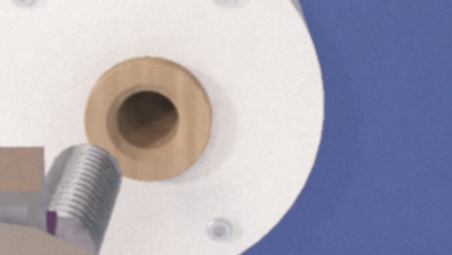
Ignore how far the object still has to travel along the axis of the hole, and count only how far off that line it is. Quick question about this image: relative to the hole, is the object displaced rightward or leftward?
It's displaced leftward.
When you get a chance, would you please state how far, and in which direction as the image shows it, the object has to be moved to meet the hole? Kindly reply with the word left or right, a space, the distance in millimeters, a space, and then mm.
right 8.2 mm
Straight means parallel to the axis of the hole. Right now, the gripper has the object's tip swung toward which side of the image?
Right
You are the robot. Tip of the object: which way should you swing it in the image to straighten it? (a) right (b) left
b
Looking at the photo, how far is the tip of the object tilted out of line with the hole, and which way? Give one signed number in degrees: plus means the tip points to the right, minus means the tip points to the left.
2°
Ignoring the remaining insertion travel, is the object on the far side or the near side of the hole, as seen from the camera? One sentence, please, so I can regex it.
It is on the near side.
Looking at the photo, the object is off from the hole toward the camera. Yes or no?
Yes
